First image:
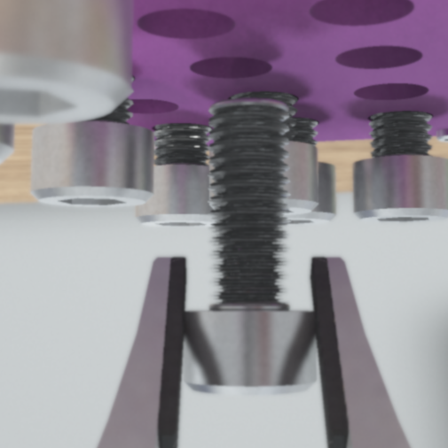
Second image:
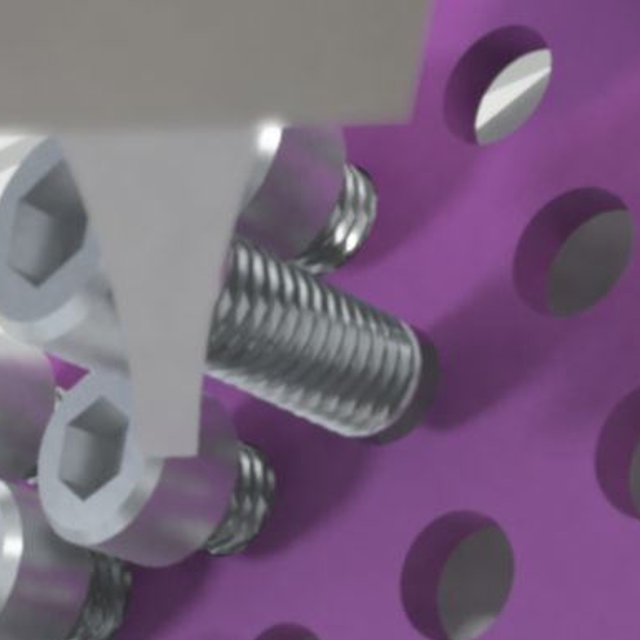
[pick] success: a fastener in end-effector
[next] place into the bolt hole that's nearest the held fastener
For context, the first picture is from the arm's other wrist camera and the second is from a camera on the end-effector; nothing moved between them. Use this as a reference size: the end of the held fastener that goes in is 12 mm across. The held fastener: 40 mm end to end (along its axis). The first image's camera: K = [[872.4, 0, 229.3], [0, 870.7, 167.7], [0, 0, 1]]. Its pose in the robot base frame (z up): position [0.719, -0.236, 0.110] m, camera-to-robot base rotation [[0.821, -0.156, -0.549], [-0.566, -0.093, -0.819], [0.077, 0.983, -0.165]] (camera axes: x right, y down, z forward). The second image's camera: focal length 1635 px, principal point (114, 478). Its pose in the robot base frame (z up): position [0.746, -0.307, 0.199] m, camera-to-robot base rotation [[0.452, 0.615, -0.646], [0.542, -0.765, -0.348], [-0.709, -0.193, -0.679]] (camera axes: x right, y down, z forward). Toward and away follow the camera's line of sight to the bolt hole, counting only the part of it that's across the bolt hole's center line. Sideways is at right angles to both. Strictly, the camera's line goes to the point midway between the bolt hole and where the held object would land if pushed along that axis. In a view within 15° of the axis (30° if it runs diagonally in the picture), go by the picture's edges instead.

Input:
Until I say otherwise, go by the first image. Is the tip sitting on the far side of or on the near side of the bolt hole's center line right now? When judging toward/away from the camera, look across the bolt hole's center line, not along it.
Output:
Near side
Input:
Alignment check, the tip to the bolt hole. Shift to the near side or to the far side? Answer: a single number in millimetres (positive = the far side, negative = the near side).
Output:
3.1
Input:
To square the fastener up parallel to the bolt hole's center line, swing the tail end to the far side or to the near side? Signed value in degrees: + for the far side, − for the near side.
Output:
0
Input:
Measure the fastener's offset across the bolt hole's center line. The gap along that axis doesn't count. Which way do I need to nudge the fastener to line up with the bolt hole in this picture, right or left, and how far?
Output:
Left, 2.6 mm
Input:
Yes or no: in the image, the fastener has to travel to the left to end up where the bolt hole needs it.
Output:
Yes
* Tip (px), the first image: (248, 106)
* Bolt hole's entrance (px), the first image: (230, 68)
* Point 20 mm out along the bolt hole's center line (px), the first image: (231, 201)
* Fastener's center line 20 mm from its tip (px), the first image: (249, 244)
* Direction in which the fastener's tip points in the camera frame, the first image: [0.00, -0.99, 0.15]
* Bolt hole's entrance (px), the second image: (387, 384)
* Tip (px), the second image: (373, 377)
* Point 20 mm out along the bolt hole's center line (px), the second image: (249, 318)
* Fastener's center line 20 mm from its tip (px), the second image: (226, 307)
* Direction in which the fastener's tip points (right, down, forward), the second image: [0.73, 0.26, 0.64]
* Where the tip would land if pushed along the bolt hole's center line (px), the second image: (416, 398)
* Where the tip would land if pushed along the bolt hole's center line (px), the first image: (248, 62)
